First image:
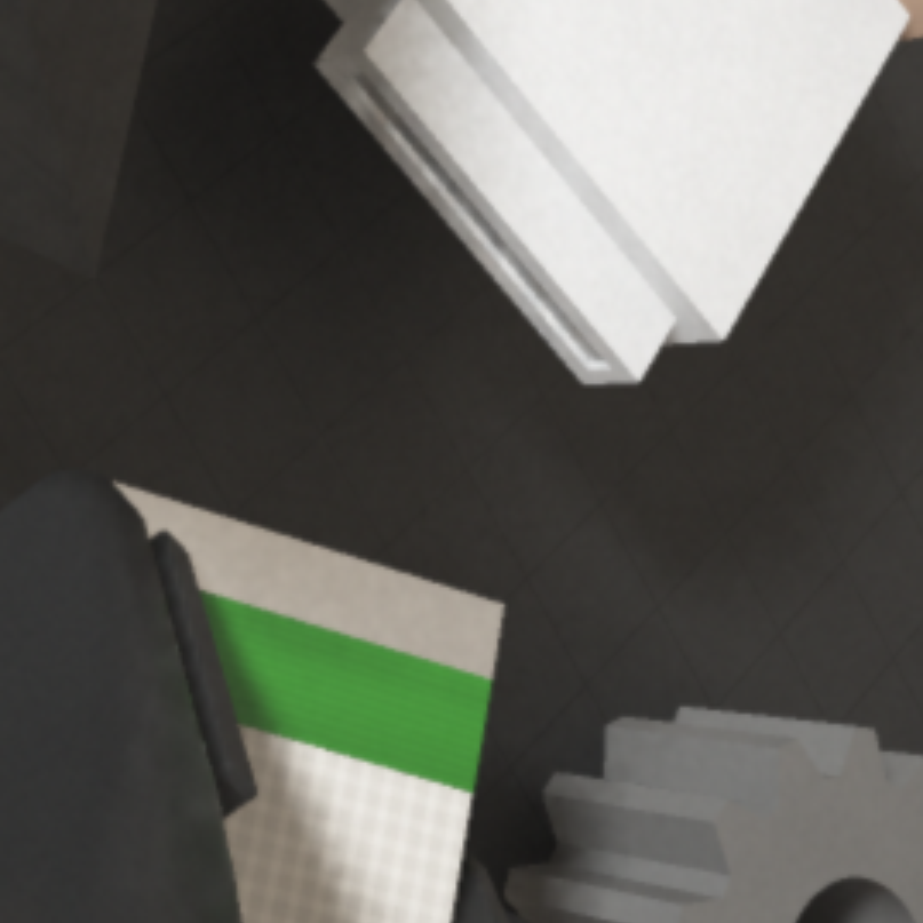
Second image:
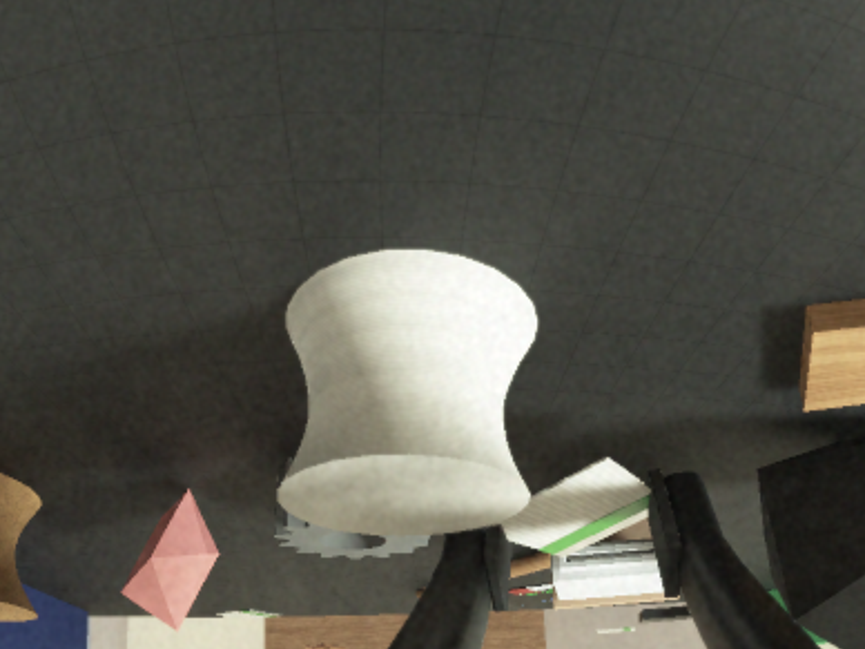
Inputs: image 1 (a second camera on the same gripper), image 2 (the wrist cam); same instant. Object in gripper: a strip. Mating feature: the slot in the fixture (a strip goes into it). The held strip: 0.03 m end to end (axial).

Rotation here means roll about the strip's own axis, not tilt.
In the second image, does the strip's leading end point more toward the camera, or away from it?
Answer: Away
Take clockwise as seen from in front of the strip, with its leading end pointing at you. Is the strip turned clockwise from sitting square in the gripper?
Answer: Yes
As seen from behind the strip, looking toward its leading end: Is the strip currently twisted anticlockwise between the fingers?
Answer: Yes
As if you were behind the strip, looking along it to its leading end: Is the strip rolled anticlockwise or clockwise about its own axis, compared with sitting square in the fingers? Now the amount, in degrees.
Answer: 16 deg anticlockwise
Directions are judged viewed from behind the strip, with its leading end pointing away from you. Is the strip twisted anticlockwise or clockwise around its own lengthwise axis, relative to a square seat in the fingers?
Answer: Anticlockwise
